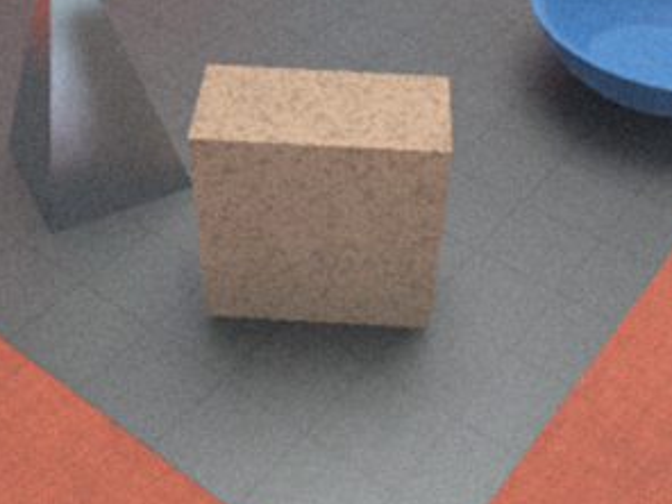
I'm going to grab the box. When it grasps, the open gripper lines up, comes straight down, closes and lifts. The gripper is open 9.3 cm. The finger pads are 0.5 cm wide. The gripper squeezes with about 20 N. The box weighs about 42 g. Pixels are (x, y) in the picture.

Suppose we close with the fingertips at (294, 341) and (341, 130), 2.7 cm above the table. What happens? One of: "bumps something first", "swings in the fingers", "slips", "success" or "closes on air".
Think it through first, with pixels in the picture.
Way in: clear.
The fingers overlap it by 4.5 cm from their tips.
Width at the pads: 3.3 cm
Once gripped, the pads press on it about 5° from head-on.
Weight: about 42 g
Center of mass: (322, 200), 0.1 cm horizontally from the middle of where it's gripped
The pads can hold that.
Answer: success
